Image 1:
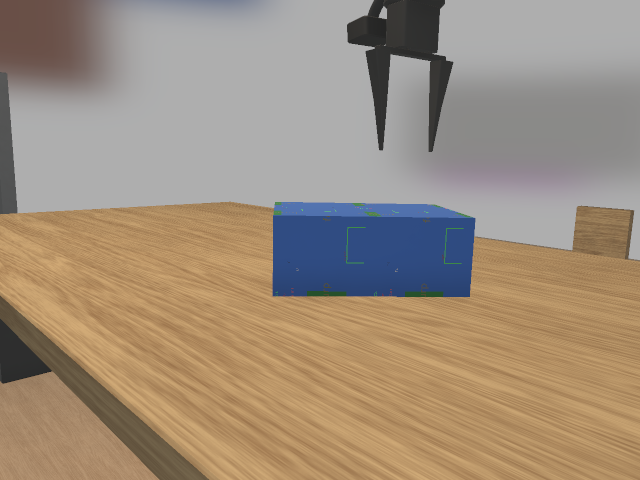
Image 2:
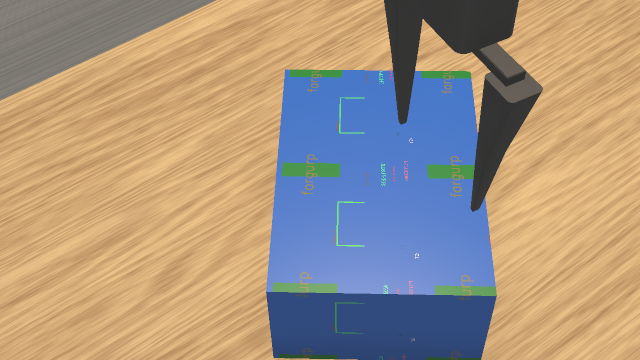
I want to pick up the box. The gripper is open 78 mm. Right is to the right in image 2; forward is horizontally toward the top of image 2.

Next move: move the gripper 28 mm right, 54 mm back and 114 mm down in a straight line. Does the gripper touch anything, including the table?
Yes.
